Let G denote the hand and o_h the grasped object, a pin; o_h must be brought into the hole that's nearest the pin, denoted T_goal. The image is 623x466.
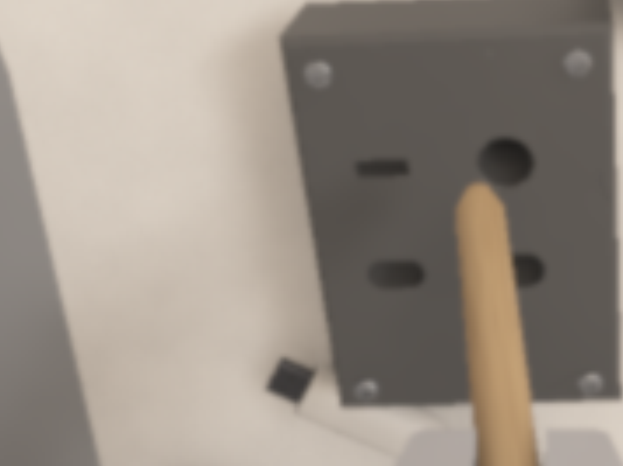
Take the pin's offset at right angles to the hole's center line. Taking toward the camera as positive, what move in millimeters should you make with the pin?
-4.2 mm

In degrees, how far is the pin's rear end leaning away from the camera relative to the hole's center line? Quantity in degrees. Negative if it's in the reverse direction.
10

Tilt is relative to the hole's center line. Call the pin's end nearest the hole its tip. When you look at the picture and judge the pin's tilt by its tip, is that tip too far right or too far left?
The tip is too far left.

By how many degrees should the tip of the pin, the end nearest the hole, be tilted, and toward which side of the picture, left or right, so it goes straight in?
10° to the right

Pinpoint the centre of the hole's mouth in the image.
(505, 163)

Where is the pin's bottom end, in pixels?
(477, 193)

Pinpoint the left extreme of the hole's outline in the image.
(477, 159)

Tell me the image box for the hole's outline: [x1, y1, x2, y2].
[477, 138, 533, 187]

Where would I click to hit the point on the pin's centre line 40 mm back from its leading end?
(506, 450)

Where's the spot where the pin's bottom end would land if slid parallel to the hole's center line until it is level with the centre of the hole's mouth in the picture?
(486, 136)

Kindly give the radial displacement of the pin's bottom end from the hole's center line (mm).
5.4 mm
